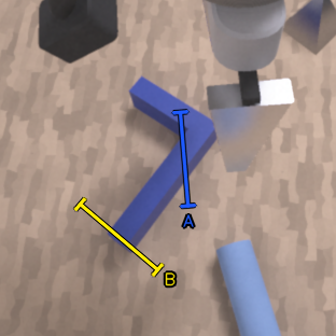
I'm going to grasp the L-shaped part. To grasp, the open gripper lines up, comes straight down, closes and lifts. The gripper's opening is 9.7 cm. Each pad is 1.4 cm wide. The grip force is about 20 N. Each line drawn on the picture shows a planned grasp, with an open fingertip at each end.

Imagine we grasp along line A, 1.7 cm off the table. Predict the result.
A finger hits the L-shaped part on the way in.
